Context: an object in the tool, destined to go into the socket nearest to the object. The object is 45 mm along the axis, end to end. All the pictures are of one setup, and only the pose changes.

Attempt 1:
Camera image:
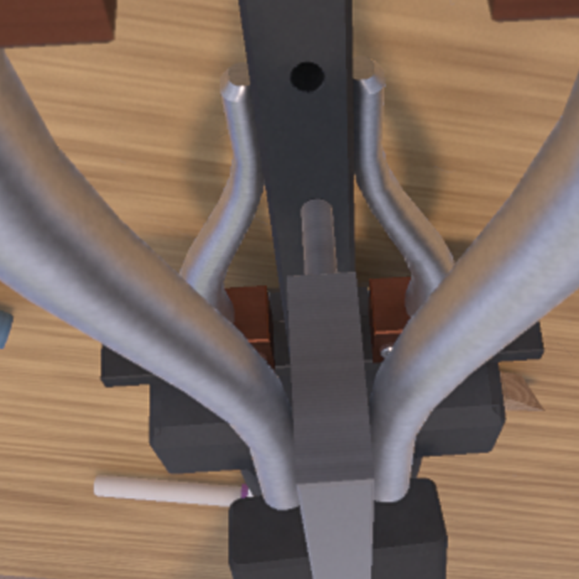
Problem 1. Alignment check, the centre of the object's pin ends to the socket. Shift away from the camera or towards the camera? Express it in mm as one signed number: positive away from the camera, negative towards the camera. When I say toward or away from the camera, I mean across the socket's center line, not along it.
0

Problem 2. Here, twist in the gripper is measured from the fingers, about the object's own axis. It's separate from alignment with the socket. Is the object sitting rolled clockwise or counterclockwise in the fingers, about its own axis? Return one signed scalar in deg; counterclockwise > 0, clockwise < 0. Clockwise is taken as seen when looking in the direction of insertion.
0

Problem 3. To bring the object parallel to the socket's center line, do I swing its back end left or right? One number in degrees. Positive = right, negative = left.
0

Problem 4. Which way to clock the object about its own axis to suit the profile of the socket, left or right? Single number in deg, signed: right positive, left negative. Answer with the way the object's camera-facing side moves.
0

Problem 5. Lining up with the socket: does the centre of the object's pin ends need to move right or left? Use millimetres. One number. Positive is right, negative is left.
0

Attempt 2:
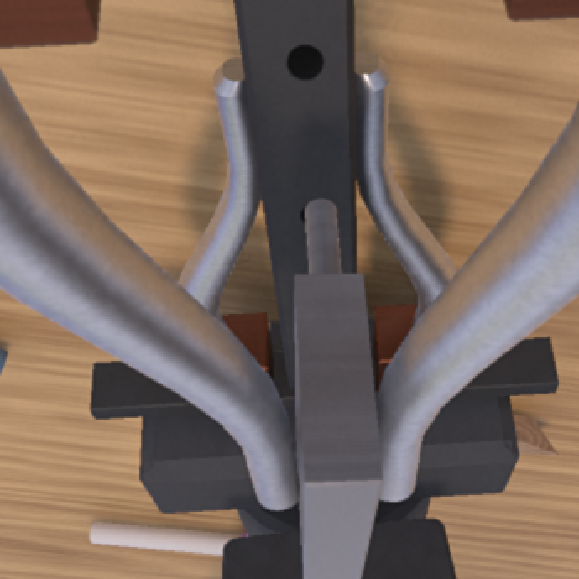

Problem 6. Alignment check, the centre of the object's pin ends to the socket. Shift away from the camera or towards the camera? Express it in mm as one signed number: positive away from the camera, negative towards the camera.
-9

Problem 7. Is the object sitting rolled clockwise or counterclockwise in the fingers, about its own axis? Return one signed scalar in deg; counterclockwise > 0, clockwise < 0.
-4

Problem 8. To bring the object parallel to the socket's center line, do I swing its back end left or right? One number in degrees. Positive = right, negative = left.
-1

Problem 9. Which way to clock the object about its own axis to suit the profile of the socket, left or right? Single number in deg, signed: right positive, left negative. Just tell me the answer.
-4

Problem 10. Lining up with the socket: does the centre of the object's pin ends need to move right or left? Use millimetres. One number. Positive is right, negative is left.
0
